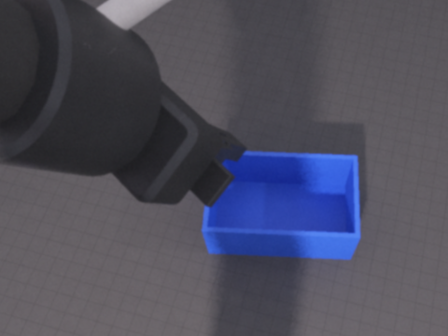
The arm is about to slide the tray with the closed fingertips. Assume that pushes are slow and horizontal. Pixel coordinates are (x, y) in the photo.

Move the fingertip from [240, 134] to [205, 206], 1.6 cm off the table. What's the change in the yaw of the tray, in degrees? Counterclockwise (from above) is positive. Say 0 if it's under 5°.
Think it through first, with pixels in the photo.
In the photo, it goes mostly down.
The center of mass is at [281, 208].
The push's line passes left of the center of mass.
Pushing down, left of the center of mass, turns it counterclockwise.
Answer: 41
